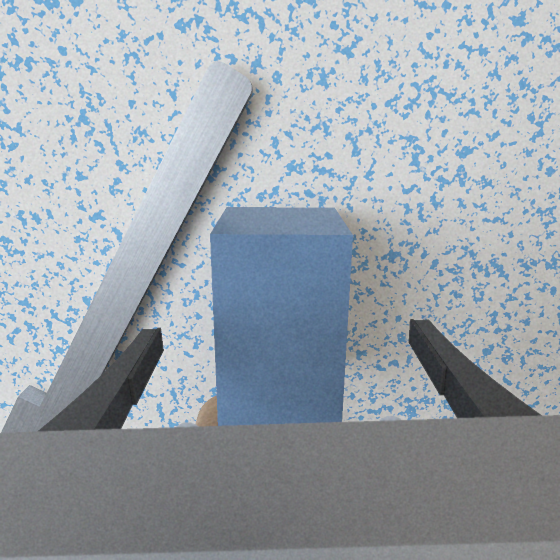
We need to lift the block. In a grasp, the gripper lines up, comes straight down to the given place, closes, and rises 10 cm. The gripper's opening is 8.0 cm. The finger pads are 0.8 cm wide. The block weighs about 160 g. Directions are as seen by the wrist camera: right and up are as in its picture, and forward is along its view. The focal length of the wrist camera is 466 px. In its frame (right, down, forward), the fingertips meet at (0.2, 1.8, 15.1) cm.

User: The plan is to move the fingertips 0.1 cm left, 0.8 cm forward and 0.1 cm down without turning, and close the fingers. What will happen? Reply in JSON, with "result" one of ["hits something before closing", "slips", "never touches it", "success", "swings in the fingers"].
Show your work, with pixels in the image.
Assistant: Open fingertips: (164, 340) and (398, 332)
Their height above the table: 5.7 cm
Way in: clear.
Between the pads: nothing. They close 0.4 cm short of it.
Answer: {"result": "never touches it"}
